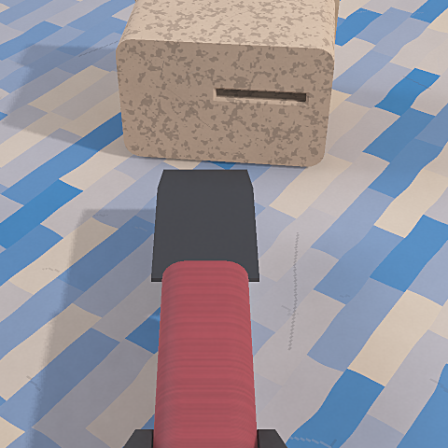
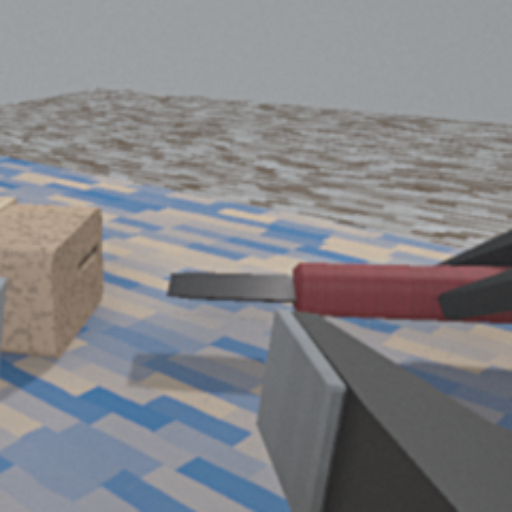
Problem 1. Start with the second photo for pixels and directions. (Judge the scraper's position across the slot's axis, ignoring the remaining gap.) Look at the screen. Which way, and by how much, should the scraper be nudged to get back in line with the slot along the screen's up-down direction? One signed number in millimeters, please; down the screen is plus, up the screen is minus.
-6.7 mm

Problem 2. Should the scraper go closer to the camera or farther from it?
Farther

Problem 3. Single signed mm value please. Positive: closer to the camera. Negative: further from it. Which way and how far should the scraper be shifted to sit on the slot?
-9.7

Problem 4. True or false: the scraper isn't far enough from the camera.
True

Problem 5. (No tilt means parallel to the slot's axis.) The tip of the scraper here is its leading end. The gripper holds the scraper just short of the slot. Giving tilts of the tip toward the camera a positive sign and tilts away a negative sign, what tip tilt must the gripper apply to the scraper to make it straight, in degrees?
-6.5°

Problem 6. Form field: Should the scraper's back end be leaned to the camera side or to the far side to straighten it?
The back end should be leaned 6.5° to the camera side.

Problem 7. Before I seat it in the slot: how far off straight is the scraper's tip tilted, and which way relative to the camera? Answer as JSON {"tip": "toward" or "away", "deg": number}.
{"tip": "toward", "deg": 6.5}

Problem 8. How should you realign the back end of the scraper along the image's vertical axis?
Tilt it down

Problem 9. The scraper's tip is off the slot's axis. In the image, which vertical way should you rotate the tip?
Up
